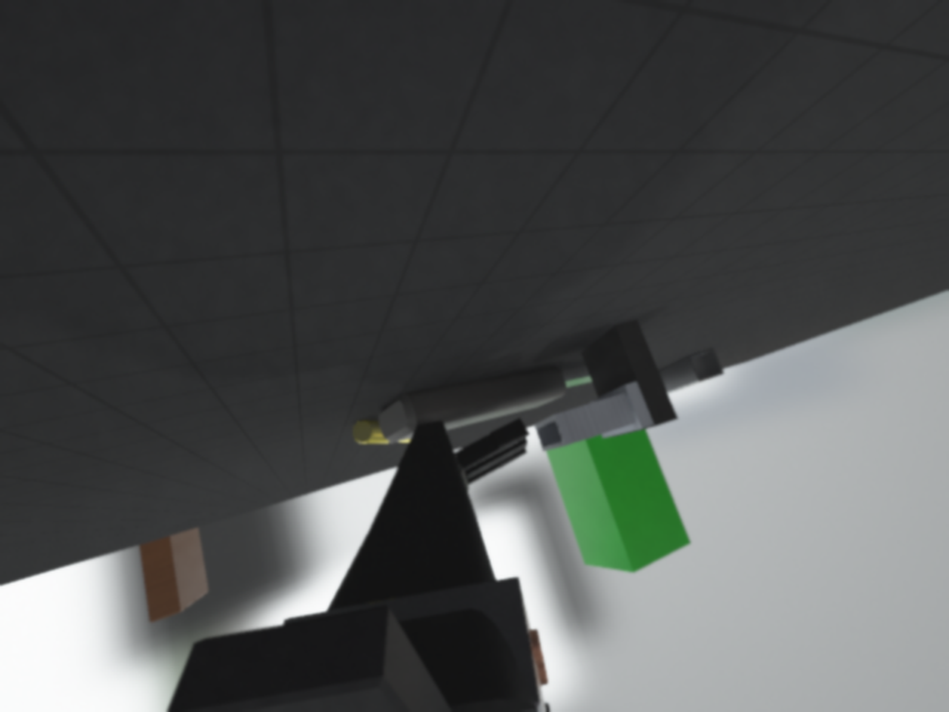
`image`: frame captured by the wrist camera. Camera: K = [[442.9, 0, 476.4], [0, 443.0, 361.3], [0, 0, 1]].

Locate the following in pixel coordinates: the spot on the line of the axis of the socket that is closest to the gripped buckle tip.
(526, 441)

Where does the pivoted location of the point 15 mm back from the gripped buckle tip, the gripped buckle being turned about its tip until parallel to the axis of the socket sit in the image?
(477, 450)

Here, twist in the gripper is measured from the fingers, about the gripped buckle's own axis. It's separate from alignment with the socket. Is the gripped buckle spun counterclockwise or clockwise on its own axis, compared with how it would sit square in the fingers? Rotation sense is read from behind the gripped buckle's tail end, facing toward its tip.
Clockwise

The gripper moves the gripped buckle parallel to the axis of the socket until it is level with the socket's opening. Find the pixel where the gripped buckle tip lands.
(545, 429)

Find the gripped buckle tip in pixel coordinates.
(523, 436)

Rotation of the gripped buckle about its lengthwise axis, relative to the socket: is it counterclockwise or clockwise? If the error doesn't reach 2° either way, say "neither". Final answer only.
Counterclockwise

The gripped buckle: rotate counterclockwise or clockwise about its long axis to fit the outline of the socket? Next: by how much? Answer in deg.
17° clockwise

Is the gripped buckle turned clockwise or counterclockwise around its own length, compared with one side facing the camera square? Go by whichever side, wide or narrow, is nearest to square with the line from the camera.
Counterclockwise

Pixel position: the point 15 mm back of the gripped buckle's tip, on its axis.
(481, 459)

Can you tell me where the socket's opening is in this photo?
(548, 434)

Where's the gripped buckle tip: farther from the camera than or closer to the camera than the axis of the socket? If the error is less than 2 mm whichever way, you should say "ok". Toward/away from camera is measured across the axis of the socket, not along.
ok

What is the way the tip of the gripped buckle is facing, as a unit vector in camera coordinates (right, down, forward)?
[0.88, -0.44, 0.18]

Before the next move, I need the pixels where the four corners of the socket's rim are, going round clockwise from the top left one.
(536, 428), (554, 419), (562, 441), (542, 447)

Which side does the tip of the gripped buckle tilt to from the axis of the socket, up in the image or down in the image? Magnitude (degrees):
11° up

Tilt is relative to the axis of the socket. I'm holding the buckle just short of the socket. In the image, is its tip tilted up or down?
Up
